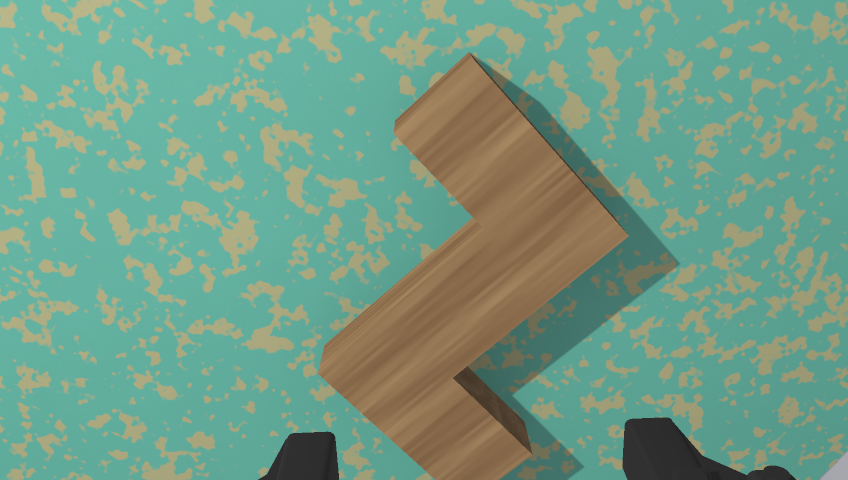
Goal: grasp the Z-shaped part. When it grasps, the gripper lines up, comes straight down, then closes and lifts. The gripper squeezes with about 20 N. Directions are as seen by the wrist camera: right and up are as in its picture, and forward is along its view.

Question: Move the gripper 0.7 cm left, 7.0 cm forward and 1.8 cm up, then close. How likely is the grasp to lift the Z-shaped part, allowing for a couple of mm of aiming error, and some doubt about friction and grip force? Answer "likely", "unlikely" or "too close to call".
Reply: too close to call
